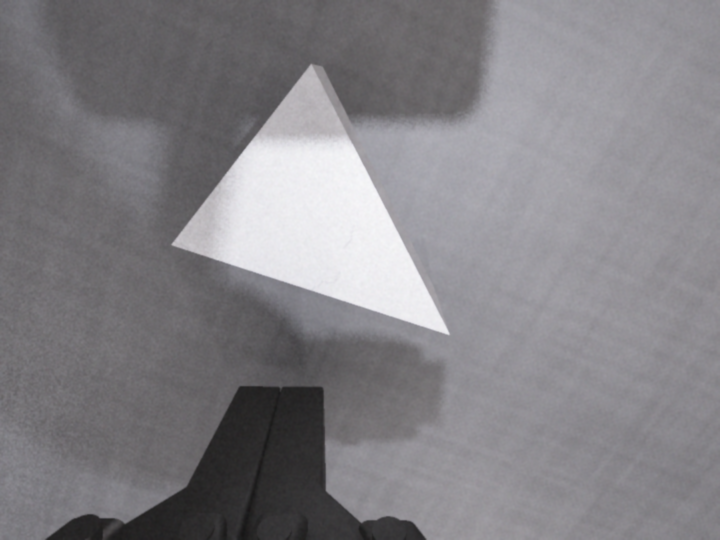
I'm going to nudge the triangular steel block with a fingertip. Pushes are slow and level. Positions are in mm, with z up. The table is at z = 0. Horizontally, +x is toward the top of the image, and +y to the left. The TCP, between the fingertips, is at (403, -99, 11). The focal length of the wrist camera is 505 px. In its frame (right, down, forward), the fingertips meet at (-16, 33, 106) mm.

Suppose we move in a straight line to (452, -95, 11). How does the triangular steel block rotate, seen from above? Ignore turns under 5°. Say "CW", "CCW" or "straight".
CW
